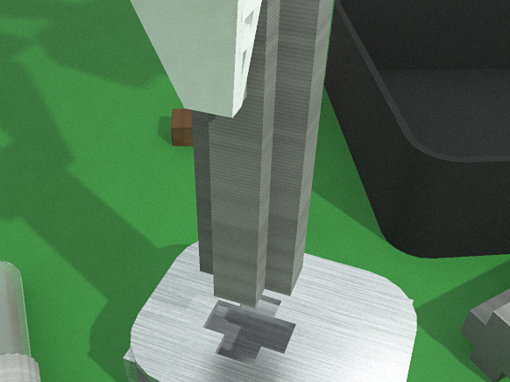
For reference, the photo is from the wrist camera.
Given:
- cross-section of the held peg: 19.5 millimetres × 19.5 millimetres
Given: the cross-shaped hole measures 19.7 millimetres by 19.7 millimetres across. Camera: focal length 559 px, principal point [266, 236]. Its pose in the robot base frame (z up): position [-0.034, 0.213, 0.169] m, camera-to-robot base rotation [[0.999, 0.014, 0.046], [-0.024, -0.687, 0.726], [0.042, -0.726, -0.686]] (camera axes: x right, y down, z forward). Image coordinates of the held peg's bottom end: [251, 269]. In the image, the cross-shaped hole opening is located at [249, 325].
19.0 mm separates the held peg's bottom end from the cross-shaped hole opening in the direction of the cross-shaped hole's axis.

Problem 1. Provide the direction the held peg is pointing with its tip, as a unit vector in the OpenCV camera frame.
[-0.04, 0.75, 0.65]
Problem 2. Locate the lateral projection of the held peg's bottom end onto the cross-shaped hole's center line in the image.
[251, 269]
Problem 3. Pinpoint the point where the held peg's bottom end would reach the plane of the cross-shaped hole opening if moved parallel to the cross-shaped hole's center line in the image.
[249, 325]
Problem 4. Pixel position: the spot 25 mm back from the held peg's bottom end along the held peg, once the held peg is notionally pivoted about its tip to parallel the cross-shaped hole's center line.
[255, 172]
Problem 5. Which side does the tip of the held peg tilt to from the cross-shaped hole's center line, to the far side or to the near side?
near side
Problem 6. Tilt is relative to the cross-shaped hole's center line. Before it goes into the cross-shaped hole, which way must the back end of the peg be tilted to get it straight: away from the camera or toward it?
The back end must be tilted 2° toward the camera.
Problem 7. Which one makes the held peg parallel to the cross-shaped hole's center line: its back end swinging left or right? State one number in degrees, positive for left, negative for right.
0
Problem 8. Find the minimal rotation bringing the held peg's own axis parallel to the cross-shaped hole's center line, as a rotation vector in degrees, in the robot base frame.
[2, 0, 0]
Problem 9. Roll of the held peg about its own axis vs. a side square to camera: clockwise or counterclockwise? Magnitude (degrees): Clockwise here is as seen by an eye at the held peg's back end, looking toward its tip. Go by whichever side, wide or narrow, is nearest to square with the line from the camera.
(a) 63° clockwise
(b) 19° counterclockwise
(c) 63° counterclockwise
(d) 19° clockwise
d
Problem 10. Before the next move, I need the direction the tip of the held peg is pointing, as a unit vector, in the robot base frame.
[0.00, -0.04, -1.00]
